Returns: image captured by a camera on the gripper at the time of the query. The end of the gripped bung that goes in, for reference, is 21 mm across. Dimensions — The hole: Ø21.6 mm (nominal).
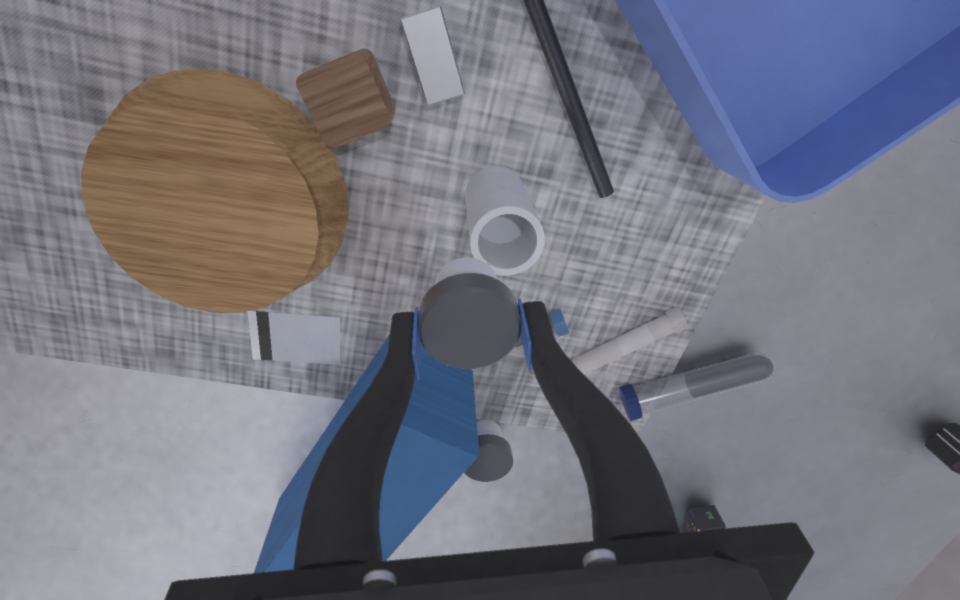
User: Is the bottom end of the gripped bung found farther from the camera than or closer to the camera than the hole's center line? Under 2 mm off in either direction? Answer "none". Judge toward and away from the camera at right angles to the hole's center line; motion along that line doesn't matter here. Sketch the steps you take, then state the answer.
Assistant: Leading end at (466,284), hole at (507,242)
Gap along the axis ≈ 24.9 mm
Pushed straight in, it lands at (463,252)
Its miss has a component of 2.5 px farther from the camera
Scale that way ≈ 2.52 px/mm
Offset = 2.5 / 2.52 = 1.0 mm
Final answer: none
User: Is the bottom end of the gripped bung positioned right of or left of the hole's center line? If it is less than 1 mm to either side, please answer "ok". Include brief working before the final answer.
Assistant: Leading end at (466,284), hole at (507,242)
Gap along the axis ≈ 24.9 mm
Pushed straight in, it lands at (463,252)
Its miss has a component of 44.8 px left
Scale that way ≈ 2.75 px/mm
Offset = 44.8 / 2.75 = 16.3 mm
Final answer: Left
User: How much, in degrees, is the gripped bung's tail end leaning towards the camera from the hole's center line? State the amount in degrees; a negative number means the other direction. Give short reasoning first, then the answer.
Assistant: If it were straight, the gripped bung would be seen about 28° from end-on
It's seen about 33° from end-on
Its tail end leans 33 - 28 = 5° farther from the camera, so its leading end points closer to the camera
Final answer: -5
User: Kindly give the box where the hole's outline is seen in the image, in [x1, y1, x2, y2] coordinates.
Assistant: [477, 213, 537, 268]
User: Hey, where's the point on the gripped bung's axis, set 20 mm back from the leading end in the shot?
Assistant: (469,322)
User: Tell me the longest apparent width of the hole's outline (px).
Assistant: 60 px
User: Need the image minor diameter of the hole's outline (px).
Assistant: 54 px
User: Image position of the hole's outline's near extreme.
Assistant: (503,214)
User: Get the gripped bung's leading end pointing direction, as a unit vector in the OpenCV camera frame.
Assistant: [-0.07, -0.57, 0.82]
